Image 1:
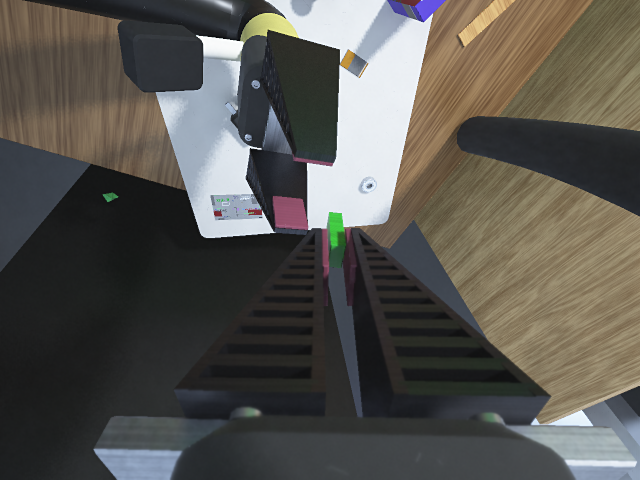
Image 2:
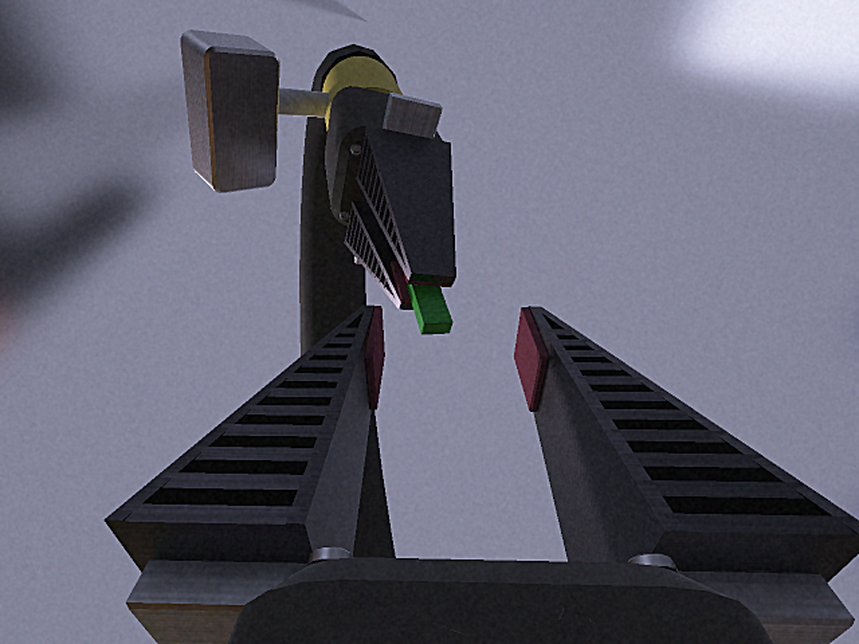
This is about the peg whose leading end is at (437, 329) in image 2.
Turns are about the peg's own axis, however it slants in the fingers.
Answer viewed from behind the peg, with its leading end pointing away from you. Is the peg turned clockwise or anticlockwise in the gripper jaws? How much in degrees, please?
clockwise, 7°
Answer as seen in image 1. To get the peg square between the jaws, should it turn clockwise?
no
